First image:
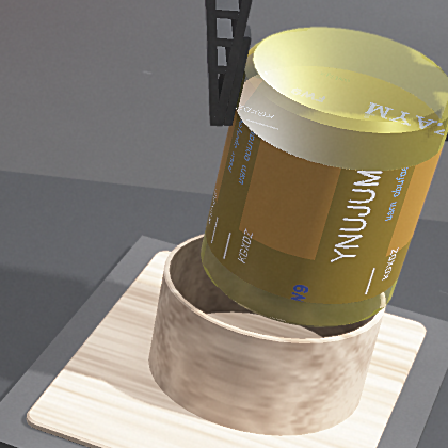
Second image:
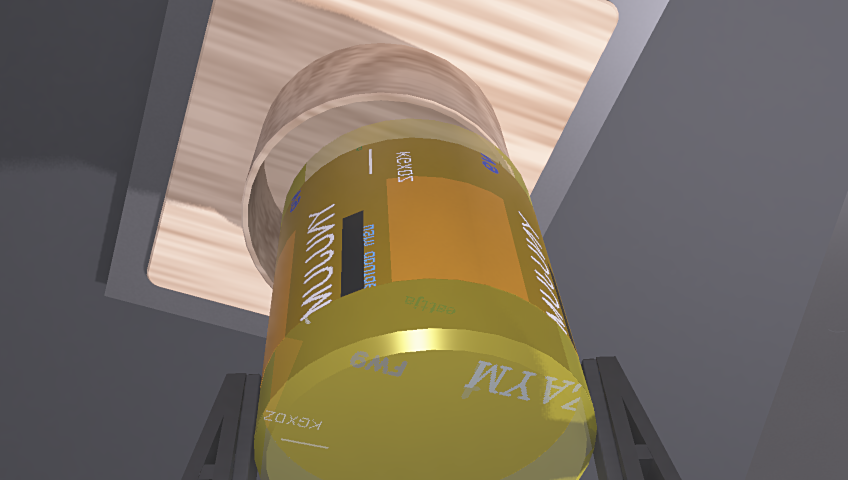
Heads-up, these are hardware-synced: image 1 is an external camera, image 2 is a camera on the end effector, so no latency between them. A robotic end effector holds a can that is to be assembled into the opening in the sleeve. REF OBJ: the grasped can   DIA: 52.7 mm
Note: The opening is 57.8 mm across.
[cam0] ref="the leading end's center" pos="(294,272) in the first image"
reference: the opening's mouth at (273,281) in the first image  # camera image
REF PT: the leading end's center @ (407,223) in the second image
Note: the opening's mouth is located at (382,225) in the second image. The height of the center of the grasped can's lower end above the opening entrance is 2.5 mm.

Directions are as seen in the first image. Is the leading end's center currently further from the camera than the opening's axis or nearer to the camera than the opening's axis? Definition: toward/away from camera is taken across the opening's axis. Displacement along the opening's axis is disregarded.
Further
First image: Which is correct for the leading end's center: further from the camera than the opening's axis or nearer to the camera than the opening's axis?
Further
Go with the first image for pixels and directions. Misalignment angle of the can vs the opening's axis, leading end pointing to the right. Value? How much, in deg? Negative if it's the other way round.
-2
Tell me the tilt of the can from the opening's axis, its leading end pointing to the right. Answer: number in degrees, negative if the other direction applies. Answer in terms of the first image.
-2
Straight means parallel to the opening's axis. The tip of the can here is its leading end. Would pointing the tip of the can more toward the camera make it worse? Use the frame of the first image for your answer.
No
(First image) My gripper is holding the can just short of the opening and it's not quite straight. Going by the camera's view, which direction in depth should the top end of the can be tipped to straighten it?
Away from the camera
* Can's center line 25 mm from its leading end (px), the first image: (316,196)
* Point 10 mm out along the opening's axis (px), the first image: (280,250)
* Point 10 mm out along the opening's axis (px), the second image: (382,250)
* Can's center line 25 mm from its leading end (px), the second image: (414,301)
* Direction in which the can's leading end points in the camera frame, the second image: [-0.07, -0.61, 0.79]
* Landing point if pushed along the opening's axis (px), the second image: (407,217)
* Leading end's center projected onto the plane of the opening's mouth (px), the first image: (292,280)
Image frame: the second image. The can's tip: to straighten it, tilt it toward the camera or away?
Away, by 5°.
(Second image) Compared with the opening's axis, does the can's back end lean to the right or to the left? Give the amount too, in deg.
Right, 1 degree
